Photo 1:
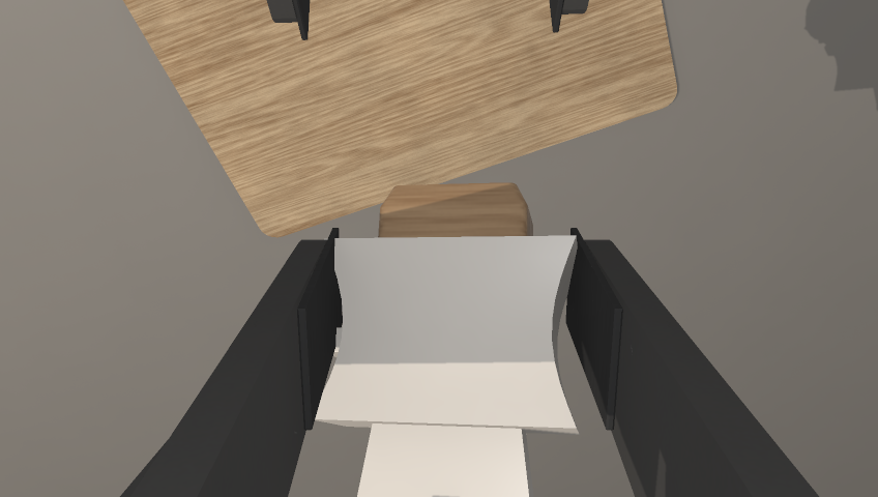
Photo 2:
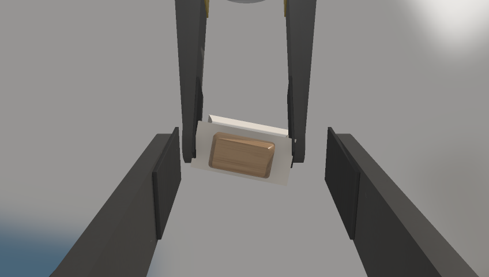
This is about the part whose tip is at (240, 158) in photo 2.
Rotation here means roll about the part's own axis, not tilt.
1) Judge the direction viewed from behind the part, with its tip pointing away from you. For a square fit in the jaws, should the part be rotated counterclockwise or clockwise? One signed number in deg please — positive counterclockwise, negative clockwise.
-11
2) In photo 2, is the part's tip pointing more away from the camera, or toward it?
toward
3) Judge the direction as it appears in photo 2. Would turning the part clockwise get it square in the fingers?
no
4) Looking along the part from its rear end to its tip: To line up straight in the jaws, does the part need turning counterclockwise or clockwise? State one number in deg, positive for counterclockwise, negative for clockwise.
-11
